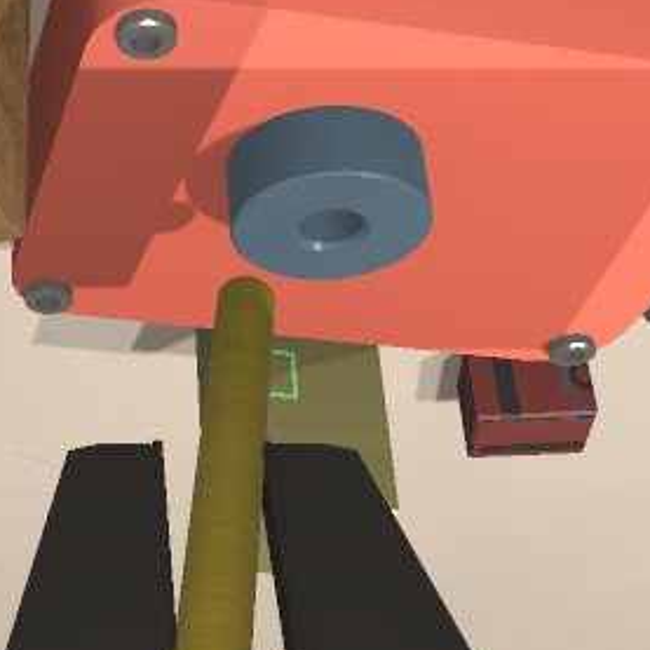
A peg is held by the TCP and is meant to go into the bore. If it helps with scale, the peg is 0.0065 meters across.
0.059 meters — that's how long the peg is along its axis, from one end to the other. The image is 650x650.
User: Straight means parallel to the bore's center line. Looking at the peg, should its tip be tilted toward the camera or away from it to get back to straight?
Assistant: toward
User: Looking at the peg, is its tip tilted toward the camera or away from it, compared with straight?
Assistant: away
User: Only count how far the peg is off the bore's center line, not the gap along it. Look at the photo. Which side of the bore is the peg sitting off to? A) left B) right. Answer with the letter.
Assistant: A
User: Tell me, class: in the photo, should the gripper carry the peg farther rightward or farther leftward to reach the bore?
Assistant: It should carry it farther rightward.
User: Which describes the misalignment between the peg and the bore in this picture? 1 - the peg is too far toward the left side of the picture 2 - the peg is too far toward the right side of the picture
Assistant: 1
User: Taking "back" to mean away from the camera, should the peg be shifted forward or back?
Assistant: forward
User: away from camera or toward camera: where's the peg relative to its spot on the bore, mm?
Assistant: away from camera, 4 mm
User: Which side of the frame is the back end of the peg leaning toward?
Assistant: Left
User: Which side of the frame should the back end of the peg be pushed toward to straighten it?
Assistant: Right
